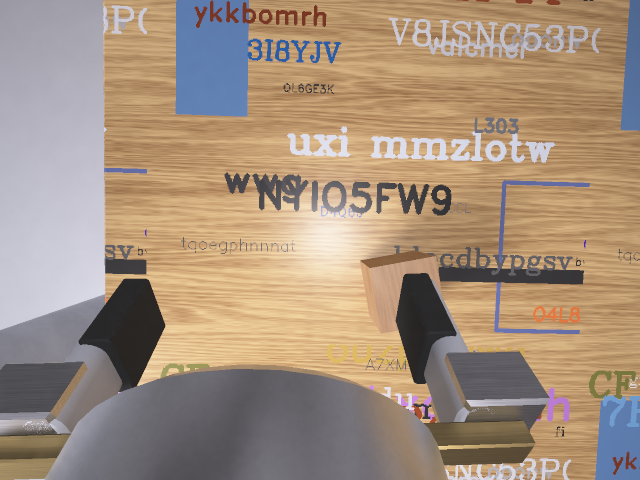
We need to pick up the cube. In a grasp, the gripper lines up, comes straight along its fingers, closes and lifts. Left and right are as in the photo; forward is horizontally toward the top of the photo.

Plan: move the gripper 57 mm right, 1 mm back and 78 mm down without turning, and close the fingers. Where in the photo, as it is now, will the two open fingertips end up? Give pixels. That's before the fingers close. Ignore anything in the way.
[314, 273] and [458, 271]

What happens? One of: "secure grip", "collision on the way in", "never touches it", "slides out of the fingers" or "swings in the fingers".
secure grip

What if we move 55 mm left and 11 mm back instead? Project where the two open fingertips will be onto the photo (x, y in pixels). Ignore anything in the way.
[5, 335] and [250, 329]

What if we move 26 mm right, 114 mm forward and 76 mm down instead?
[260, 75] and [411, 75]
